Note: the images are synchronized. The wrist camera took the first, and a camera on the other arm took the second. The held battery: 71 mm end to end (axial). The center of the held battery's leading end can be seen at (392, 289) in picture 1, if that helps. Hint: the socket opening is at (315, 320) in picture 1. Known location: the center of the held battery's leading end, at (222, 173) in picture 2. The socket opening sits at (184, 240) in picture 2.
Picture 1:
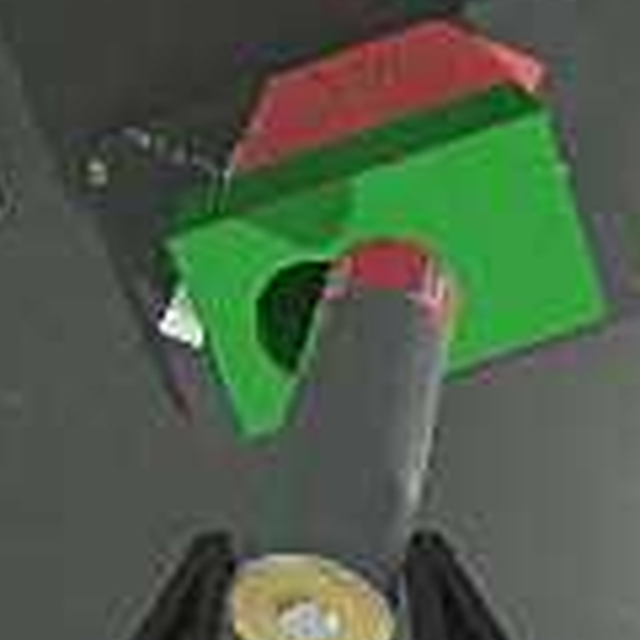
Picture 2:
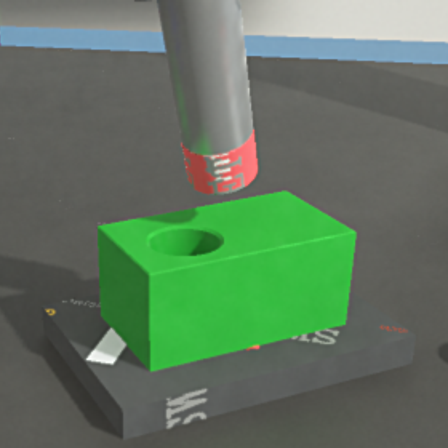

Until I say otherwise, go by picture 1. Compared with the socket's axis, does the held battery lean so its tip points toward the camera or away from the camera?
toward
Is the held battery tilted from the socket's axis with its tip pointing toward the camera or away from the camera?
toward
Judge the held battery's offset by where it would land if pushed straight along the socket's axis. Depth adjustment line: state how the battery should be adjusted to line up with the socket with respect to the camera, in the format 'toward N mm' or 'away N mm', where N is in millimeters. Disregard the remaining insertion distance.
away 10.4 mm
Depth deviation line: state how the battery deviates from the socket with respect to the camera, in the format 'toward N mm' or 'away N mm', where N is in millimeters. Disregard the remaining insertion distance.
toward 10.4 mm
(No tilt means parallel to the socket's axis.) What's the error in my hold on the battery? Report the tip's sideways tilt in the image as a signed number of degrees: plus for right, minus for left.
12°
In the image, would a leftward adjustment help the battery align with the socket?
Yes
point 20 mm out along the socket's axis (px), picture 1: (314, 363)
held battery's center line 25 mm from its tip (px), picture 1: (367, 386)
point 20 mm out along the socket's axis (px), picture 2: (185, 175)
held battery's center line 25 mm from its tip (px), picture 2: (212, 101)
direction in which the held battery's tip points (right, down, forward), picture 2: [0.21, 0.64, 0.74]
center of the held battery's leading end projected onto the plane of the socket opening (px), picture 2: (220, 223)
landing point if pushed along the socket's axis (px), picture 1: (387, 259)
